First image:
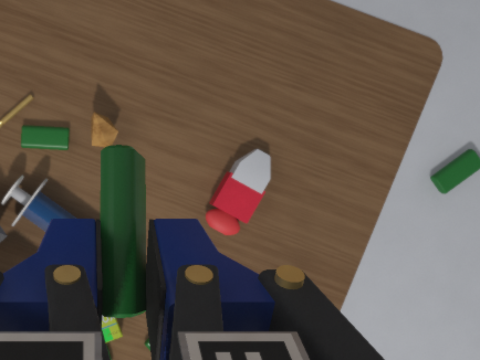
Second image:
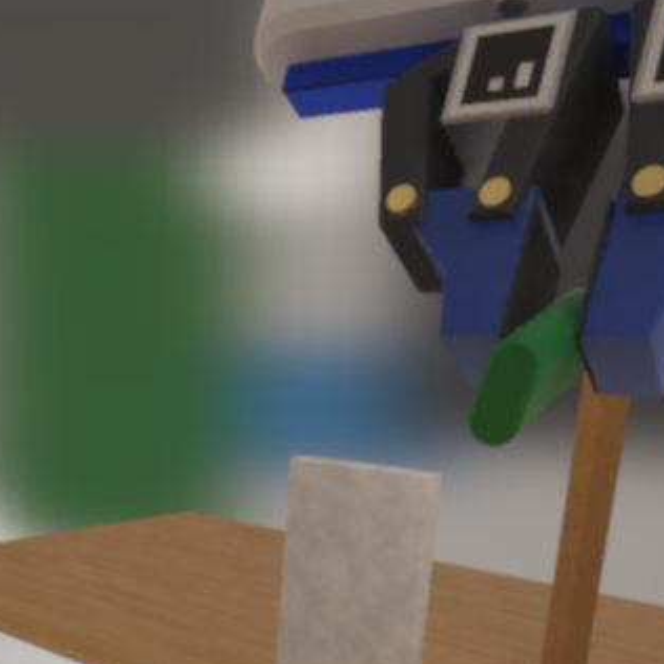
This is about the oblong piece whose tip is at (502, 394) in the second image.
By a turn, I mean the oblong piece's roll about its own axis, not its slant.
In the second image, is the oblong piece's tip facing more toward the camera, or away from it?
toward

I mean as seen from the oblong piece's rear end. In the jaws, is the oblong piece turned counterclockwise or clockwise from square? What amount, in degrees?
18° counterclockwise

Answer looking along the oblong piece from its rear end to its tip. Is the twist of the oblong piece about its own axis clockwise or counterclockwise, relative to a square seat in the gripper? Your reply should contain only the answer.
counterclockwise

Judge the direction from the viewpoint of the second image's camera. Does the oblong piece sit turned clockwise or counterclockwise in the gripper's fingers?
clockwise

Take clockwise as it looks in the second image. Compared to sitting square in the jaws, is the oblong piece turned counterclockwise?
no
